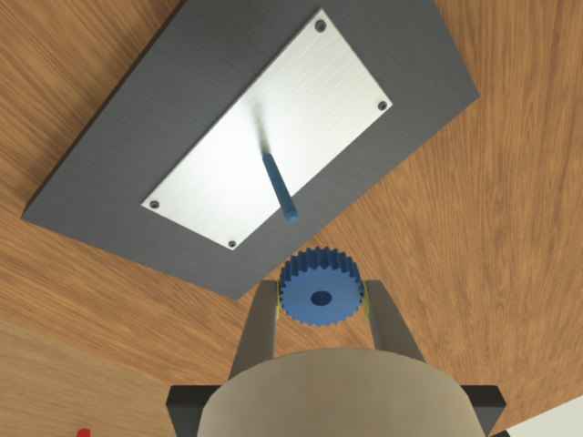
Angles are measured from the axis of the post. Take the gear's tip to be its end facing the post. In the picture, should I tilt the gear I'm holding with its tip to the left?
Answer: Yes

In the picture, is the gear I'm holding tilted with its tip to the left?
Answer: No

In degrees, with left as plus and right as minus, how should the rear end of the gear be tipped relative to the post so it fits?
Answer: -12°

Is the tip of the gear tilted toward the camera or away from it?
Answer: away

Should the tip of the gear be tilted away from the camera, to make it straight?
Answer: No

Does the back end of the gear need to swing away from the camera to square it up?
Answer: Yes
